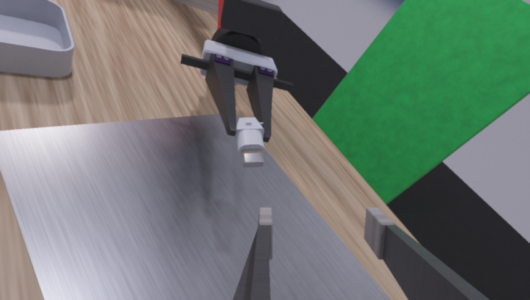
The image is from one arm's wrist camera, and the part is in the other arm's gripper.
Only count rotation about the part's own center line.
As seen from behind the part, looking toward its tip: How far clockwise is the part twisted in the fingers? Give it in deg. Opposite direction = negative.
16
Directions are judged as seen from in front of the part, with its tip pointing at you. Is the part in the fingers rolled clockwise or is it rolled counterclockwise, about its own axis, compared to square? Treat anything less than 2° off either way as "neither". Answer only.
counterclockwise
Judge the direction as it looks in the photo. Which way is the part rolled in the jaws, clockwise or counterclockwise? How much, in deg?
counterclockwise, 16°
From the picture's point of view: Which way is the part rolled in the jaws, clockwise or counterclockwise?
counterclockwise
